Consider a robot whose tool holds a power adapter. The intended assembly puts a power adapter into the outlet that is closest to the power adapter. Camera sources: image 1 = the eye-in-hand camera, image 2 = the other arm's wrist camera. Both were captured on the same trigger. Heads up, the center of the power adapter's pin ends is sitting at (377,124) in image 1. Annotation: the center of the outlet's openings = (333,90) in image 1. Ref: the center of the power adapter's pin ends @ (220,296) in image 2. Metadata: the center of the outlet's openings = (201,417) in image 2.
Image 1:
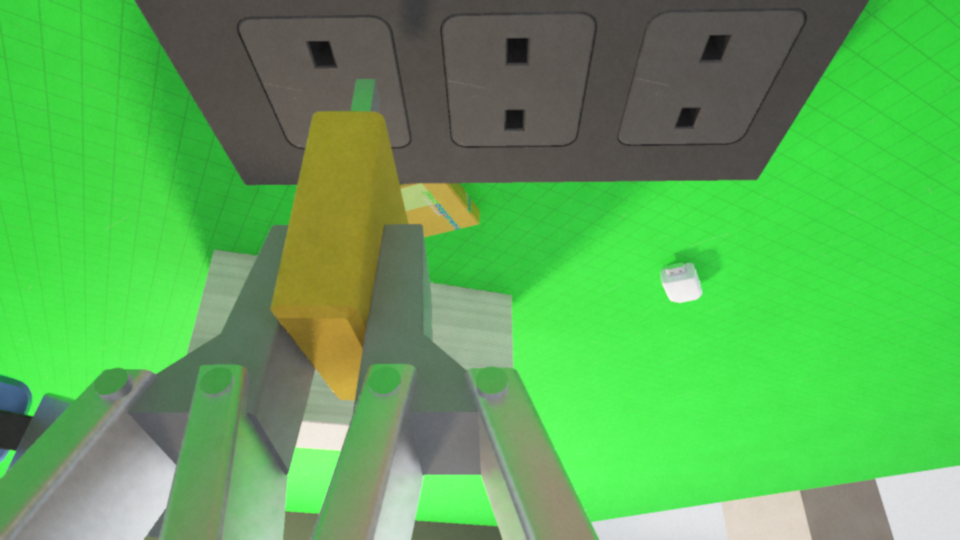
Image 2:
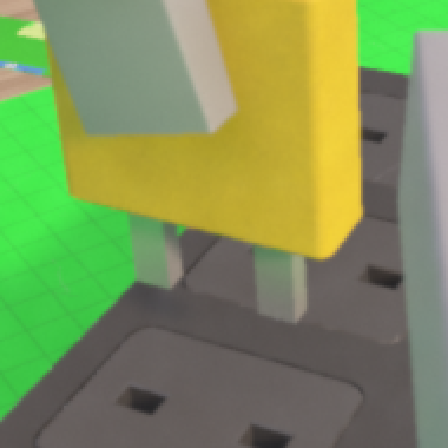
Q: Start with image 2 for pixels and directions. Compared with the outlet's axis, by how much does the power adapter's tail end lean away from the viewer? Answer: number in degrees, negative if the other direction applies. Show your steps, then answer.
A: Tip at (220,296)
20 mm back along its center line: (210,189)
If it were straight, that would be at (211,188)
The difference has a component of 1.0 px toward the viewer
At about 3.55 px/mm, that's 1.0 / 3.55 = 0.3 mm
Its tail end leans asin(0.3 / 20) = 1° that way, so its tip points away from the viewer
Final answer: -1
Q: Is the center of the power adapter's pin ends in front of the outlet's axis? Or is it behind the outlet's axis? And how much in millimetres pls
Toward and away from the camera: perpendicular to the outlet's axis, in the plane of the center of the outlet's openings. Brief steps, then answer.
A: Image 2: tip at (220,296), outlet at (201,417)
Image 1: tip at (377,124), outlet at (333,90)
Let g be the gap along the axis, d the offset away from image 2's camera, and s the offset to the right in image 2
s ≈ 4.5 mm
In image 2 it looks 18.2 mm out along the axis: 0.75 g + 0.66 d - 0.01 s = 18.2
In image 1 it looks 5.0 mm out along the axis: 0.71 g - 0.56 d + 0.43 s = 5.0
Solving: g = 13.8 mm, d = 12.0 mm
Final answer: 12.0 mm behind
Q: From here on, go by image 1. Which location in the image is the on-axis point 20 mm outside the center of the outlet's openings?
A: (322,153)
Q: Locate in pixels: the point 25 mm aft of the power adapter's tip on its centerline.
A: (364,214)
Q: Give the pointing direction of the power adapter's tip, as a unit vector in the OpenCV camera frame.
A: [0.02, -0.87, 0.49]
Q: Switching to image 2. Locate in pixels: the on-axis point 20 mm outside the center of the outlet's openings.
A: (191,313)
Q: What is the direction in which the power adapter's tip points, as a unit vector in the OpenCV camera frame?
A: [0.06, 0.86, 0.51]
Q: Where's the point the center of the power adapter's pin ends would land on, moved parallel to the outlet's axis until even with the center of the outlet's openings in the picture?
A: (225,365)
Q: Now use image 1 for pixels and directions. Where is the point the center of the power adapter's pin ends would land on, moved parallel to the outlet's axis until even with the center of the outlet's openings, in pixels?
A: (382,82)
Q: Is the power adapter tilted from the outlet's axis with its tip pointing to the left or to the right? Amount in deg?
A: 1° right
